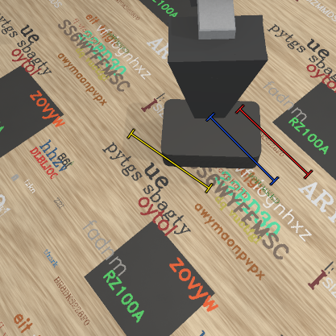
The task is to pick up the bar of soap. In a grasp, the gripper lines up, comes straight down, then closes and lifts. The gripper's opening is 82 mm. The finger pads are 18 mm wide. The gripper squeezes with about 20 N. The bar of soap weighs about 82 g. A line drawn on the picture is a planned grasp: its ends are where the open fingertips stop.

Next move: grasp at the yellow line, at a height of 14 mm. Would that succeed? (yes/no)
no
